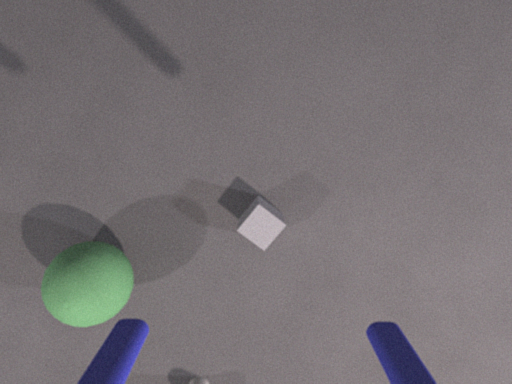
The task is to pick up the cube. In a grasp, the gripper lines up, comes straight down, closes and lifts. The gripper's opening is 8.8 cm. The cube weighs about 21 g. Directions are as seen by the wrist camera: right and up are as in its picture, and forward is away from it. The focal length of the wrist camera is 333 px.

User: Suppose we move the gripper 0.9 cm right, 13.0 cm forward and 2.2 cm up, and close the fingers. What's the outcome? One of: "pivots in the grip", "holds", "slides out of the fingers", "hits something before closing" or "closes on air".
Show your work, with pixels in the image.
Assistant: Open fingertips: (213, 233) and (323, 234)
Their height above the table: 3.6 cm
Way in: clear.
Between the pads: nothing. They close 0.7 cm short of it.
Answer: closes on air
